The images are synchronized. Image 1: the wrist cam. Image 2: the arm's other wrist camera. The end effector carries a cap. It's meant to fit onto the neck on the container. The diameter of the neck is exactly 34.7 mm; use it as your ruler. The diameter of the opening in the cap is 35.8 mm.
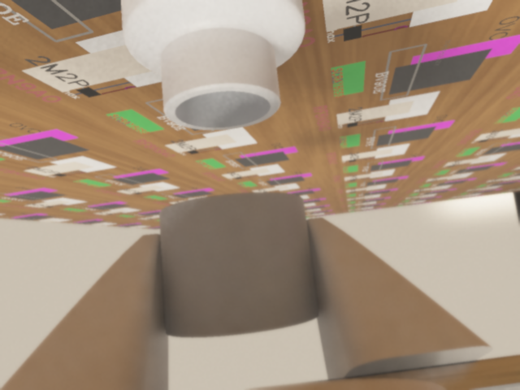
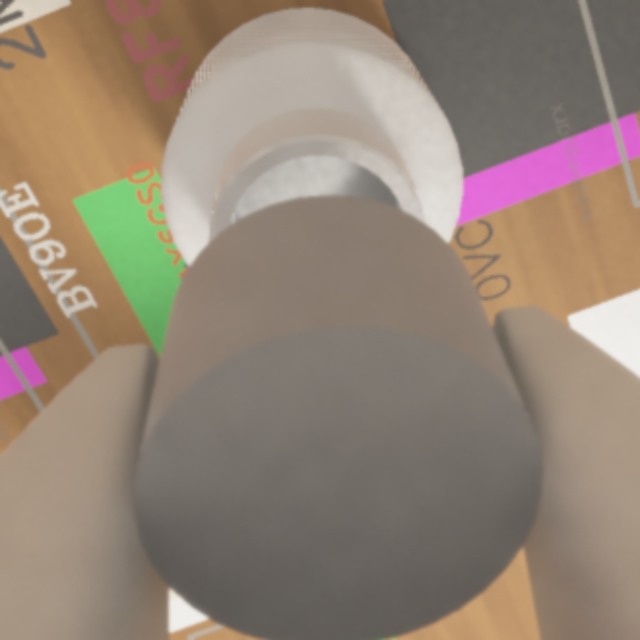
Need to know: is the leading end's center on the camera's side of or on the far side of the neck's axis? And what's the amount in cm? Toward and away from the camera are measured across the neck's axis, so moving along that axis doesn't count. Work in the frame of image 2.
far side, 0.1 cm
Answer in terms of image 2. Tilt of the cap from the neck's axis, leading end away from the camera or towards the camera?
towards
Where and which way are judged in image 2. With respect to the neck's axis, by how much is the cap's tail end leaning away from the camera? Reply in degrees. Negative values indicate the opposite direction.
+2
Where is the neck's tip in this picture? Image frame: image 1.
(223, 111)
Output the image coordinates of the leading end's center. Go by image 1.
(232, 207)
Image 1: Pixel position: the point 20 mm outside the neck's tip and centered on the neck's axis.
(229, 176)
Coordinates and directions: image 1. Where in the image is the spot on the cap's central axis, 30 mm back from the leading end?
(242, 316)
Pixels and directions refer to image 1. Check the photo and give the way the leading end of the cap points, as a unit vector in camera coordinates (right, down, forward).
[-0.11, -0.98, 0.19]
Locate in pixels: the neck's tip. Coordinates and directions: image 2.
(319, 241)
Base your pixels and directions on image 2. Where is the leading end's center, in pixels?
(327, 338)
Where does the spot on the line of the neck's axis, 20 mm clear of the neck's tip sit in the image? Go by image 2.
(324, 297)
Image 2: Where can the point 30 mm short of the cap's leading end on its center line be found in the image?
(342, 493)
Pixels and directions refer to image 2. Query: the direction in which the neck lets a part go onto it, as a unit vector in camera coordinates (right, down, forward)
[-0.10, -0.40, 0.91]
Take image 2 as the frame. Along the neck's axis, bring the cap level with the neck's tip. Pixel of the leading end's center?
(319, 248)
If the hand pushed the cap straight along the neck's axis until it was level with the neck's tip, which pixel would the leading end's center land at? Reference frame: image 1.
(223, 109)
